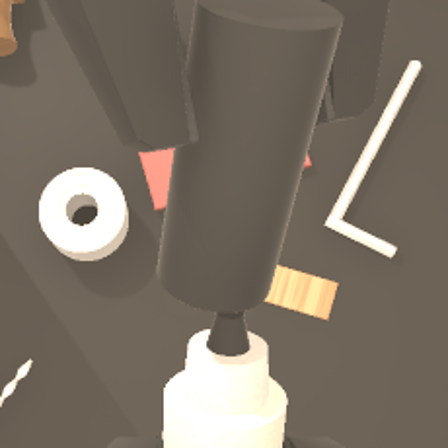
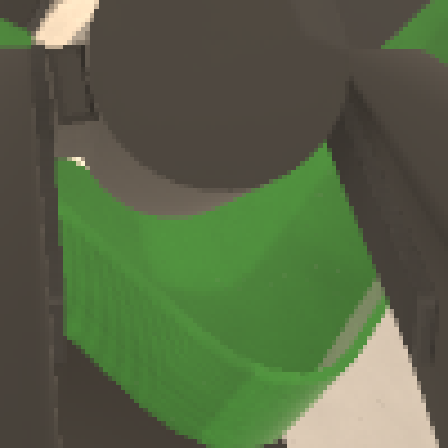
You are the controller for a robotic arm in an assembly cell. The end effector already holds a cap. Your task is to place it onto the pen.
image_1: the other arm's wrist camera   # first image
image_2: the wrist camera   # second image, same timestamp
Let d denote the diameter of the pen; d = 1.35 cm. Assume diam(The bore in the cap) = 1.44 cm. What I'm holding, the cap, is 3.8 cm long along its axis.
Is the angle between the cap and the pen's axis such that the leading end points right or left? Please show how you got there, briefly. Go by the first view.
Leading end at (213, 278)
30 mm back along its center line: (255, 74)
If it were straight, that would be at (224, 60)
The difference has a component of 31.3 px right
At about 8.2 px/mm, that's 31.3 / 8.2 = 3.8 mm
Its tail end leans asin(3.8 / 30) = 7° that way, so its leading end points left
Answer: left

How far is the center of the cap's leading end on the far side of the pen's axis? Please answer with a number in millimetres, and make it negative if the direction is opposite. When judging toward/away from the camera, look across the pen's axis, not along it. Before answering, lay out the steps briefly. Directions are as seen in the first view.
Leading end at (213, 278), pen at (230, 313)
Gap along the axis ≈ 5.9 mm
Pushed straight on, it lands at (211, 314)
Its miss has a component of 2.6 px closer to the camera
Scale that way ≈ 2.87 px/mm
Offset = 2.6 / 2.87 = 0.9 mm
Answer: -0.9

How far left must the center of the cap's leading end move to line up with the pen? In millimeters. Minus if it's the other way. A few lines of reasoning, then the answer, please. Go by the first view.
Leading end at (213, 278), pen at (230, 313)
Gap along the axis ≈ 5.9 mm
Pushed straight on, it lands at (211, 314)
Its miss has a component of 18.4 px left
Scale that way ≈ 6.75 px/mm
Offset = 18.4 / 6.75 = 2.7 mm
Answer: -2.7

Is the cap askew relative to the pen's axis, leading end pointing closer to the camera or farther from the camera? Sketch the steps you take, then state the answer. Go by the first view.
If it were straight, the cap would be seen about 68° from end-on
It's seen about 55° from end-on
Its tail end leans 68 - 55 = 13° closer to the camera, so its leading end points farther from the camera
Answer: farther

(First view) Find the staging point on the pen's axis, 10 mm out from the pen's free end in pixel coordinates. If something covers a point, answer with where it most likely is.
(234, 250)

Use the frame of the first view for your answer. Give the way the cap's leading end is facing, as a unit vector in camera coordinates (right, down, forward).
[-0.10, 0.78, 0.62]

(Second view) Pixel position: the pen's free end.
(134, 98)

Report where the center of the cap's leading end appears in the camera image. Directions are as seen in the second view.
(169, 117)

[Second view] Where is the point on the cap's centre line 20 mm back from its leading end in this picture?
(191, 89)

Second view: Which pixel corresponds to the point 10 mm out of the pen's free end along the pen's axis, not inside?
(139, 115)

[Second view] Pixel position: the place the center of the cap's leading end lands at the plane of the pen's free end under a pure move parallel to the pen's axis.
(165, 107)
